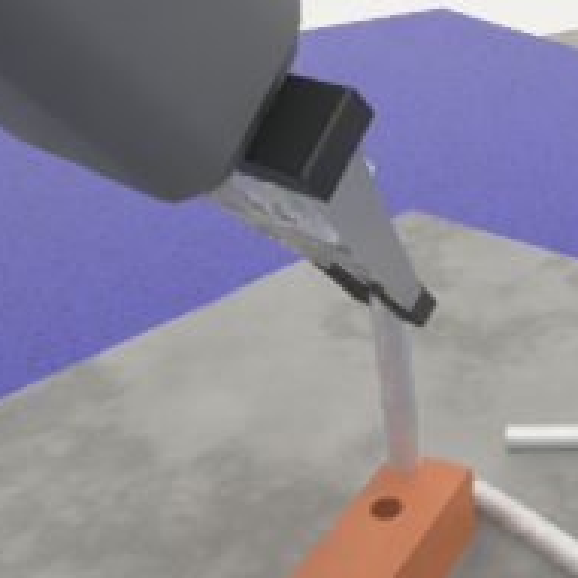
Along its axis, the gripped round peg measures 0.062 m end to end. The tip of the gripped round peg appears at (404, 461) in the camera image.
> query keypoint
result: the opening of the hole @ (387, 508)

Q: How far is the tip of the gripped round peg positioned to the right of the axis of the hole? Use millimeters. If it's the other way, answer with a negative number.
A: +7.6
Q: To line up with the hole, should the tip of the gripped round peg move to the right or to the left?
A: Left
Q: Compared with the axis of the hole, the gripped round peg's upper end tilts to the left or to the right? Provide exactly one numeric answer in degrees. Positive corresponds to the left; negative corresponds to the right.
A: -3
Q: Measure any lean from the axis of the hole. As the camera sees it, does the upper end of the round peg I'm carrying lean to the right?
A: Yes
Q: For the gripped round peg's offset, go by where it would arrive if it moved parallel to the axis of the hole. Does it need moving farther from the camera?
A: No.
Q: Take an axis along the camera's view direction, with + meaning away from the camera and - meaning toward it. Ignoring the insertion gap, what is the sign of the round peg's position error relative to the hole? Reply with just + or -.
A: +
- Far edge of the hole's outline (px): (385, 498)
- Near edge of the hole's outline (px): (389, 519)
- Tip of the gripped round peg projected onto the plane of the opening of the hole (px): (407, 477)
